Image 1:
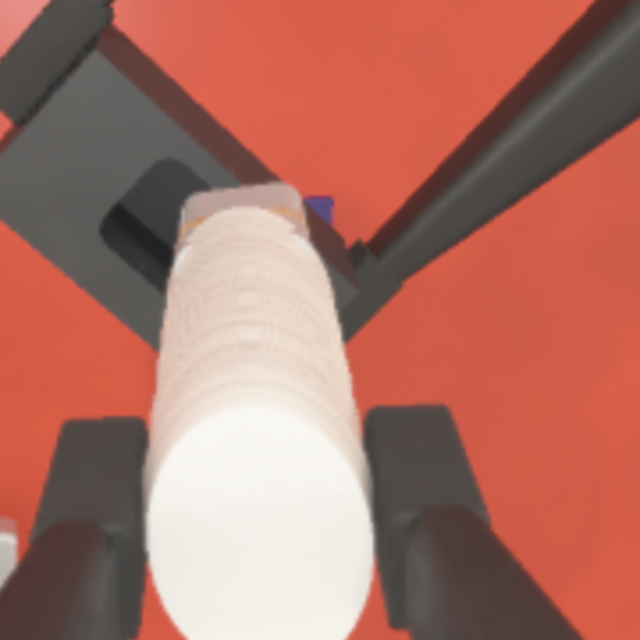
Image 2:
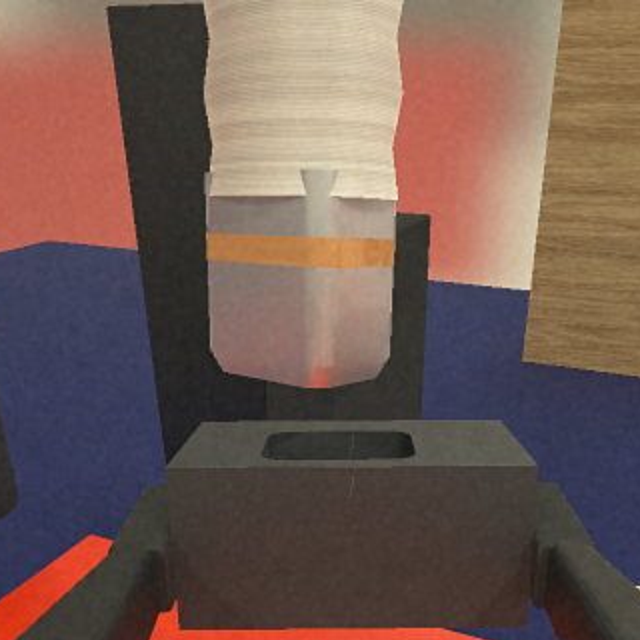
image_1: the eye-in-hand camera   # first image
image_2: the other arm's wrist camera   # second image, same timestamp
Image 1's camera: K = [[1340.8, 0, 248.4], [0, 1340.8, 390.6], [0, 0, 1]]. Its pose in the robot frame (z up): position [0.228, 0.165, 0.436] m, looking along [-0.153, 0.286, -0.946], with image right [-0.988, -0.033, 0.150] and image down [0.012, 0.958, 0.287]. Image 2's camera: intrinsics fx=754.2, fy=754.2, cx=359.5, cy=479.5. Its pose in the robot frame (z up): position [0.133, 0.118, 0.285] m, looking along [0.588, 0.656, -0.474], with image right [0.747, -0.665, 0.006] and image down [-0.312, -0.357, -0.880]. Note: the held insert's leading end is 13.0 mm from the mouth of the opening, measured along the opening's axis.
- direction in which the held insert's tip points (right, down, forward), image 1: [-0.01, -0.39, 0.92]
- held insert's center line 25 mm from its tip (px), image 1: (251, 320)
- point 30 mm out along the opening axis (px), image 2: (336, 253)
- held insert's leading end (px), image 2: (299, 373)

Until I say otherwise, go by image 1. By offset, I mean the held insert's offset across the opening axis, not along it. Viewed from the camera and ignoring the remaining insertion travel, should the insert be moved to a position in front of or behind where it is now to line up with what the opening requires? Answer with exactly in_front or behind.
behind

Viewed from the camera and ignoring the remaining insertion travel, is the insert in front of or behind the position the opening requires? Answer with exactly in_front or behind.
in_front

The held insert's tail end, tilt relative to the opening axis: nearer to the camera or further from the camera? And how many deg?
2° nearer

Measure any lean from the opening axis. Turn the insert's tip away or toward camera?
toward
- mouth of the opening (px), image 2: (339, 444)
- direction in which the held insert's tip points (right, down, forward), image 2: [-0.03, 0.95, 0.31]

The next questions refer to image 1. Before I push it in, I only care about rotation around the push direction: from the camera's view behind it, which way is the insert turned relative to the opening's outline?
Clockwise

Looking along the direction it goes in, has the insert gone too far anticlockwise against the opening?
No
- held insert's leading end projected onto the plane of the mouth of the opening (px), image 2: (301, 457)
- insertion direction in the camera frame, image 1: [-0.03, -0.42, 0.91]
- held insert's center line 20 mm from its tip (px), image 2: (299, 231)
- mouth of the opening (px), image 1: (187, 242)

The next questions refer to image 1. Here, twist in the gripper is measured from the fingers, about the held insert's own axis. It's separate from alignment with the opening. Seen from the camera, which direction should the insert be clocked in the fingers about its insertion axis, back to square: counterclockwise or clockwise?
clockwise

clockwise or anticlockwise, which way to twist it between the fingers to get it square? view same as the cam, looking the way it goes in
clockwise
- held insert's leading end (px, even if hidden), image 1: (249, 261)
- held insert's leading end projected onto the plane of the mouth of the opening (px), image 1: (246, 233)
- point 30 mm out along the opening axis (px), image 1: (184, 314)

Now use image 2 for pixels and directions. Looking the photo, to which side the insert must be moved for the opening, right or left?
Right
